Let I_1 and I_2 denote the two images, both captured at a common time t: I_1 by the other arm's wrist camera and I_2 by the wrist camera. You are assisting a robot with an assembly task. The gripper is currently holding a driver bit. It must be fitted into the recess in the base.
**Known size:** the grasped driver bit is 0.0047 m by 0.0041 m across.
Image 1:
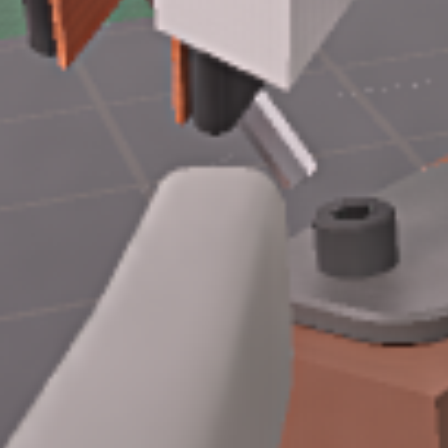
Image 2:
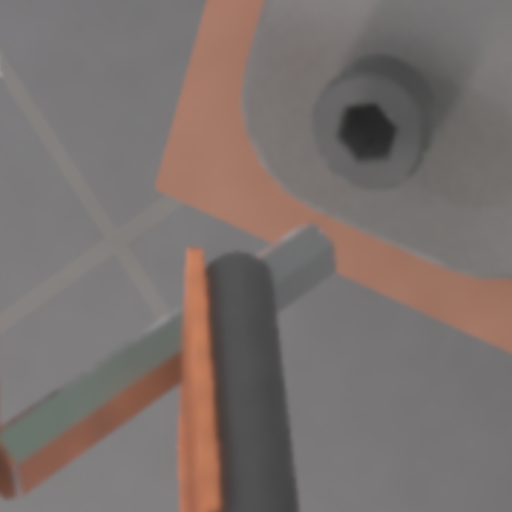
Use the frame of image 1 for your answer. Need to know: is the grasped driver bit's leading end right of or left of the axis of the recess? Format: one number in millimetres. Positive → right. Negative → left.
-5.7
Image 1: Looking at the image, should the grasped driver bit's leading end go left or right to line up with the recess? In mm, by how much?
Right, 5.7 mm
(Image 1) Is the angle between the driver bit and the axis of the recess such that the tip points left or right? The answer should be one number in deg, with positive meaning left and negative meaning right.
-29
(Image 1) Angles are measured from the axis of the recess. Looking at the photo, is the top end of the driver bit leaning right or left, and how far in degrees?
Left, 29°
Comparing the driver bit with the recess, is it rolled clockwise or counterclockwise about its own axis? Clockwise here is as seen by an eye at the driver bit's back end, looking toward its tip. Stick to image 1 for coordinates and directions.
Counterclockwise
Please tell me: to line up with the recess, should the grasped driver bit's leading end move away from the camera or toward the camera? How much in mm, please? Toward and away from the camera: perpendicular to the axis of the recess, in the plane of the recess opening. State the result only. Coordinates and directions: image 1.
Away, 5.8 mm
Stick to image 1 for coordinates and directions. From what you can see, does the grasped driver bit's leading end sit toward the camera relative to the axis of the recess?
Yes
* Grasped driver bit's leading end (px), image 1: [301, 178]
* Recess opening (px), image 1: [353, 211]
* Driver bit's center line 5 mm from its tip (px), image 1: [277, 144]
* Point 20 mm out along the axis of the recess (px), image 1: [338, 52]
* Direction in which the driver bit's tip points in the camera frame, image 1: [0.52, 0.77, 0.37]
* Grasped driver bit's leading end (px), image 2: [318, 247]
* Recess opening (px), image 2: [367, 132]
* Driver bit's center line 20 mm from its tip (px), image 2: [144, 368]
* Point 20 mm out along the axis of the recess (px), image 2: [308, 211]
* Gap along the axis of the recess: 7.0 mm
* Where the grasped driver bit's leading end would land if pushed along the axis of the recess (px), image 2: [338, 218]
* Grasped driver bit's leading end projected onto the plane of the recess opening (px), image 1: [307, 234]
